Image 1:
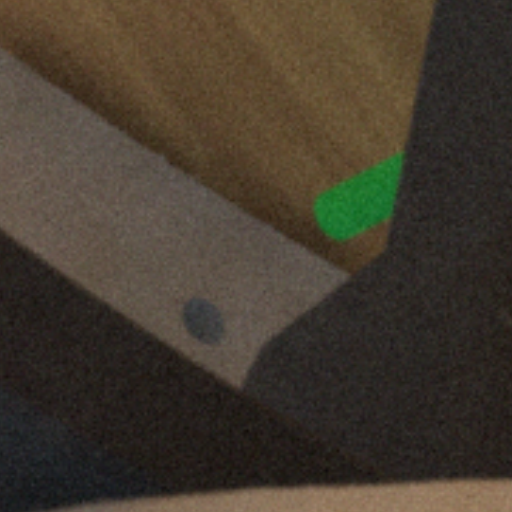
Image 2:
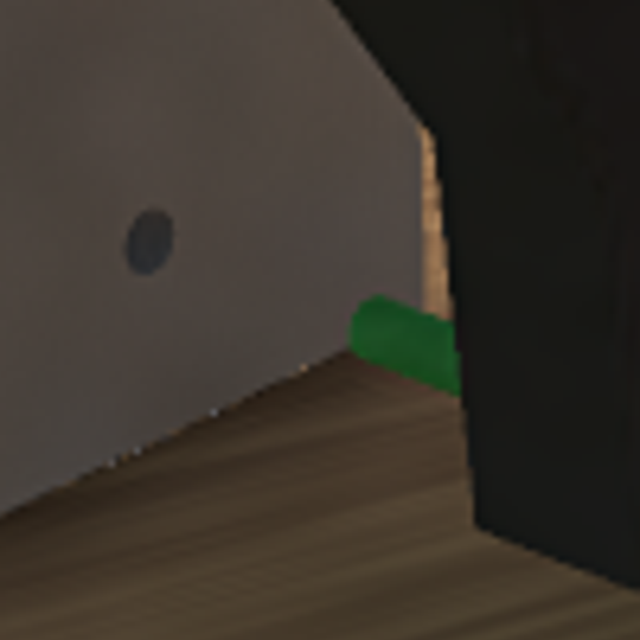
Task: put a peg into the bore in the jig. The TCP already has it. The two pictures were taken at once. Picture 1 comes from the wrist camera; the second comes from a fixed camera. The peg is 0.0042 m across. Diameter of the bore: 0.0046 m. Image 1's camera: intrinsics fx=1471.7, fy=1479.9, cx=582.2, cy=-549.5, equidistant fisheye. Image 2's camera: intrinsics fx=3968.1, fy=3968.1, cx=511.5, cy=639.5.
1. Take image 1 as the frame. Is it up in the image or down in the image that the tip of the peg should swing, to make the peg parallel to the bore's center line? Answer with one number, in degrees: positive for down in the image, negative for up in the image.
4

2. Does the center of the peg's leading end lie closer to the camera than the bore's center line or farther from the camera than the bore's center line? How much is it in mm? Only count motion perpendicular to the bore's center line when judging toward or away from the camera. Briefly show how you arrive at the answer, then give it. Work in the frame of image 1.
Image 1: tip at [328, 218], bore at [204, 321]
Image 2: tip at [366, 325], bore at [150, 241]
Let g be the gap along the axis, d the offset away from image 1's camera, and s the offset downward in image 1
s ≈ -2.0 mm
In image 1 it looks 12.9 mm out along the axis: 0.69 g + 0.72 d + 0.01 s = 12.9
In image 2 it looks 1.0 mm across the axis (down is positive): 0.99 d - 0.12 s = 1.0
Solving: g = 17.9 mm, d = 0.8 mm
So: Farther, 0.8 mm

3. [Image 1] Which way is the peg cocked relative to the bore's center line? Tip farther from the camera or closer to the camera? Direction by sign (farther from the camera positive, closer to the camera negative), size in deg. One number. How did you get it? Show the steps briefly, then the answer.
Tip at [328, 218]
10 mm back along its center line: [421, 171]
If it were straight, that would be at [412, 165]
The difference has a component of 4.6 px farther from the camera
At about 7.66 px/mm, that's 4.6 / 7.66 = 0.6 mm
Its back end leans asin(0.6 / 10) = 3° that way, so its tip points closer to the camera
So: -3
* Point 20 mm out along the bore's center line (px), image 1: [355, 231]
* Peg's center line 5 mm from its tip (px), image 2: [421, 346]
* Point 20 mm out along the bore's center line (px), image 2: [380, 312]
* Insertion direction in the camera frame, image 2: [-0.77, -0.28, 0.57]
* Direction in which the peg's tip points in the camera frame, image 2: [-0.70, -0.31, 0.64]
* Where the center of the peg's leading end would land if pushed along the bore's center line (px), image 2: [163, 262]
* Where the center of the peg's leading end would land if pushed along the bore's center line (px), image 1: [197, 298]
